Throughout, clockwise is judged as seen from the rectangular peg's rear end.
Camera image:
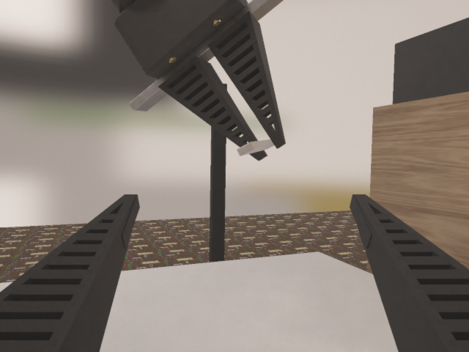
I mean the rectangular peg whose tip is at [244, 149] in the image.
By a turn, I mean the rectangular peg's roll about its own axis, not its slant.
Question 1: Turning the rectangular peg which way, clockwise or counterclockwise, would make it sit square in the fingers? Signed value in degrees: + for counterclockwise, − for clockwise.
-6
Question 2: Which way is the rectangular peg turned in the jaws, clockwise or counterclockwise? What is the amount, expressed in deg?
Counterclockwise, 6 degrees
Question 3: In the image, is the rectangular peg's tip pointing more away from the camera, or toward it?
Toward
